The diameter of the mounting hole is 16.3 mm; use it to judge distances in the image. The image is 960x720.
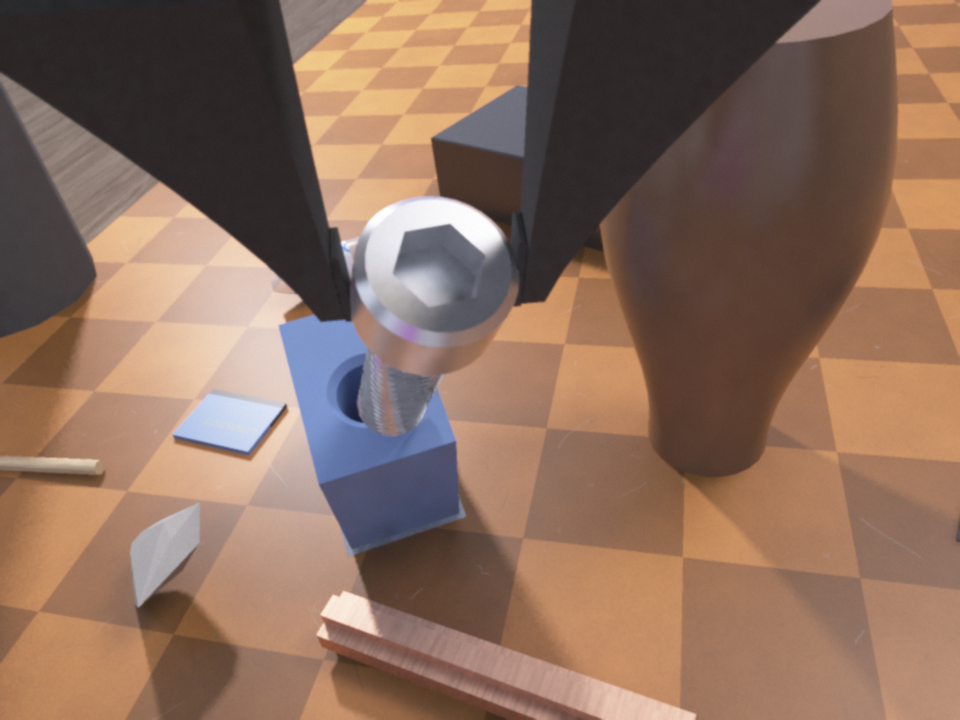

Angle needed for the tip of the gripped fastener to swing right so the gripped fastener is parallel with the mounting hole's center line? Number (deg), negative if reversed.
+9
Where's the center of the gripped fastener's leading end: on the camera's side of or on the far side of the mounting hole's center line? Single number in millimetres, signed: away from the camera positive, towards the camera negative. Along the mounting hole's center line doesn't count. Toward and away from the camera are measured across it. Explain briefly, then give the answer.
Tip at (390, 404), mounting hole at (369, 389)
Gap along the axis ≈ 2.0 mm
Pushed straight in, it lands at (391, 408)
Its miss has a component of 24.3 px towards the camera
Scale that way ≈ 3.71 px/mm
Offset = 24.3 / 3.71 = 6.5 mm
=> -6.5
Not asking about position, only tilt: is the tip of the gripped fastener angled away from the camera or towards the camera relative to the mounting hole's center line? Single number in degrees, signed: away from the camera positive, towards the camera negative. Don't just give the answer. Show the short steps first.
Tip at (390, 404)
50 mm back along its center line: (419, 321)
If it were straight, that would be at (363, 277)
The difference has a component of 49.2 px towards the camera
At about 4.74 px/mm, that's 49.2 / 4.74 = 10.4 mm
Its rear end leans asin(10.4 / 50) = 12° that way, so its tip points away from the camera
=> +12
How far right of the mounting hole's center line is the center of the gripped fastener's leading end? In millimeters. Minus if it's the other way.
+4.1
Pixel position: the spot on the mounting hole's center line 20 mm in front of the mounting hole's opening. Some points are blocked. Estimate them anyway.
(357, 346)
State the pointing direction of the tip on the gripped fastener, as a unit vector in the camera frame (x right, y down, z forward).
[-0.21, 0.34, 0.92]
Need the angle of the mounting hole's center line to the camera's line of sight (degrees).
29°
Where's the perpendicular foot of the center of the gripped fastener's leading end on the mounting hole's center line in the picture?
(368, 385)
